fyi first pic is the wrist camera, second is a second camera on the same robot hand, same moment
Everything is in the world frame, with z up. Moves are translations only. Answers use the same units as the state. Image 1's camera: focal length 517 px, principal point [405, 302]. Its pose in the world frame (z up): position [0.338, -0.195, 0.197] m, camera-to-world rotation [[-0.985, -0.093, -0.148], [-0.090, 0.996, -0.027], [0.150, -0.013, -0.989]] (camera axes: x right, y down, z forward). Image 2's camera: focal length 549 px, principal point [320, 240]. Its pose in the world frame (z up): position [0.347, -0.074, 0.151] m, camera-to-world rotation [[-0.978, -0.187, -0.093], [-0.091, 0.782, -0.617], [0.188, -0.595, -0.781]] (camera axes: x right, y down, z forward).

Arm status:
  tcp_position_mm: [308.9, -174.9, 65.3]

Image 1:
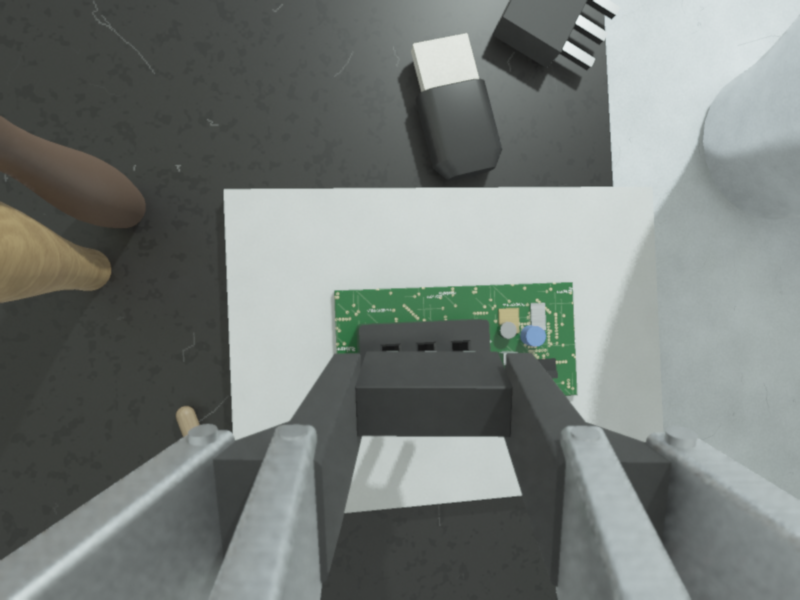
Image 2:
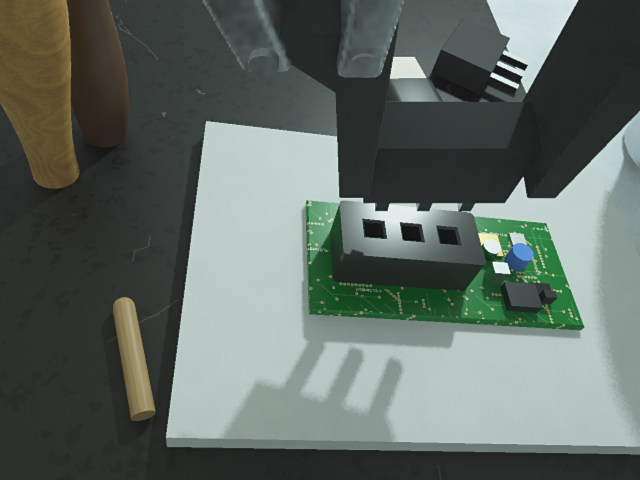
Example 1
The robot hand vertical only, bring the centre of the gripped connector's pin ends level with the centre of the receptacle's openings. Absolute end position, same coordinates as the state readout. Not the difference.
[308.9, -174.9, 53.0]
